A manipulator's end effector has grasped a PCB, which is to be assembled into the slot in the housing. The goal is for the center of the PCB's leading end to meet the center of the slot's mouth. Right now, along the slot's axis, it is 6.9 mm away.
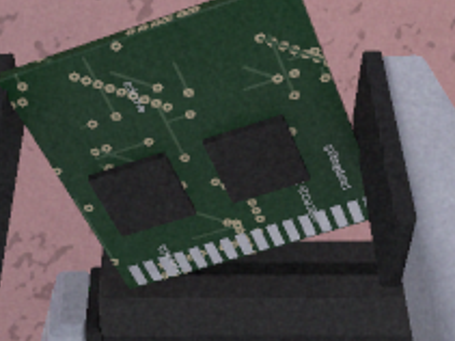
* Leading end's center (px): (254, 249)
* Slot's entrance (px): (261, 268)
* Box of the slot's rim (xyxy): [131, 261, 393, 275]
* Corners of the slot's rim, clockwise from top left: (132, 262), (390, 261), (393, 274), (131, 275)
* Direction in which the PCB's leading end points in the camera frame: [0.37, 0.75, 0.55]
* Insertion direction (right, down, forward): [0.01, 0.80, 0.60]
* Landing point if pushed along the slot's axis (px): (252, 286)
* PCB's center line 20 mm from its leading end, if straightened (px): (260, 125)

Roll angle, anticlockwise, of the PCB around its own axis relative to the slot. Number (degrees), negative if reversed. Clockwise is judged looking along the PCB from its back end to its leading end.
+1

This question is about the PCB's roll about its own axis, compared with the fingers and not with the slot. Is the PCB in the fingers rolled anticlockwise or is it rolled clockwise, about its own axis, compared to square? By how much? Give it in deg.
1° anticlockwise

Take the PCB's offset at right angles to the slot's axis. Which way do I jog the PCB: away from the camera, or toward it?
away

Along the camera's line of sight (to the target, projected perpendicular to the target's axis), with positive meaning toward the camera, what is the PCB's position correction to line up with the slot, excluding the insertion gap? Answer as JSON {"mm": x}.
{"mm": -3.1}

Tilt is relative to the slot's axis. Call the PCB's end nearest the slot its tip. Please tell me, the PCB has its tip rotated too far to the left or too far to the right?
Too far to the right.
